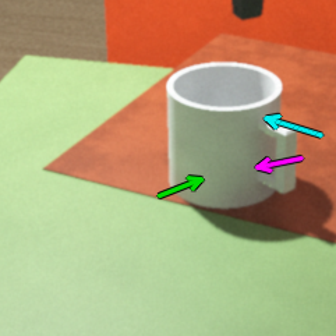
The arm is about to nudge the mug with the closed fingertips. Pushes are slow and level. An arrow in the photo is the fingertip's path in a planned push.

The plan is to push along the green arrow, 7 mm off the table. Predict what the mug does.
It slides, and turns clockwise by about 10° (seen from above).
